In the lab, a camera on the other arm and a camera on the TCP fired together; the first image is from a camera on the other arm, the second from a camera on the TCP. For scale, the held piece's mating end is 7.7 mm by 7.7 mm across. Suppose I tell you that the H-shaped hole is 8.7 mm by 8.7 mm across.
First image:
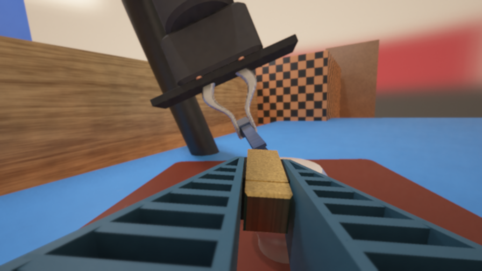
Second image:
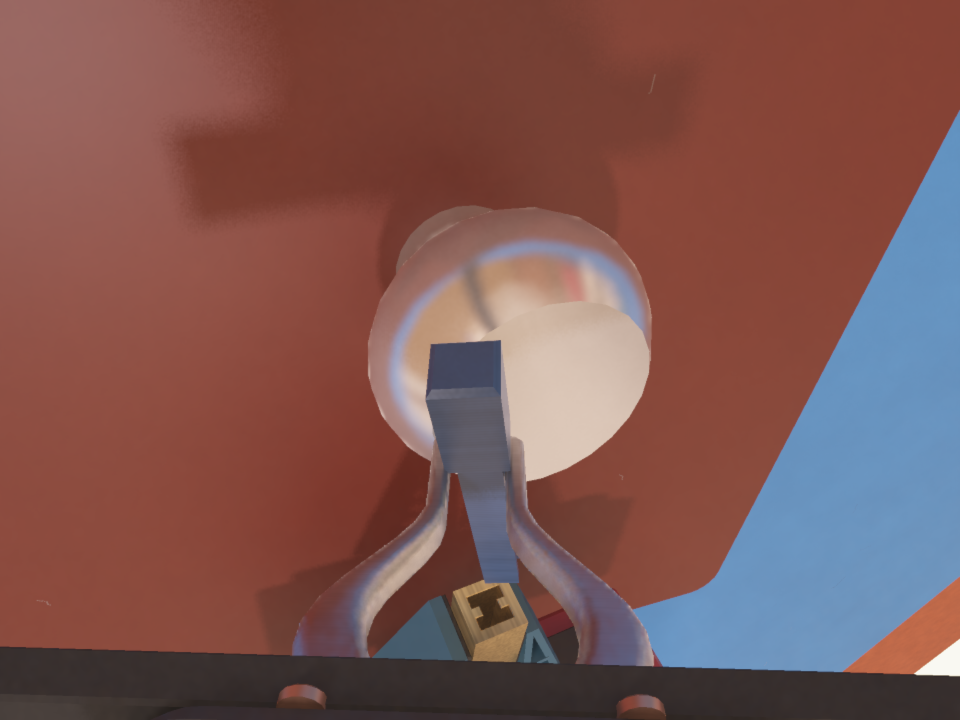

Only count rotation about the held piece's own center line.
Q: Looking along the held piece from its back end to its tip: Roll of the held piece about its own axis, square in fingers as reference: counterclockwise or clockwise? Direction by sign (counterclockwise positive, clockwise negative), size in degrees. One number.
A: 0.0

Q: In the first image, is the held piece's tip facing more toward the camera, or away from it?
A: Toward
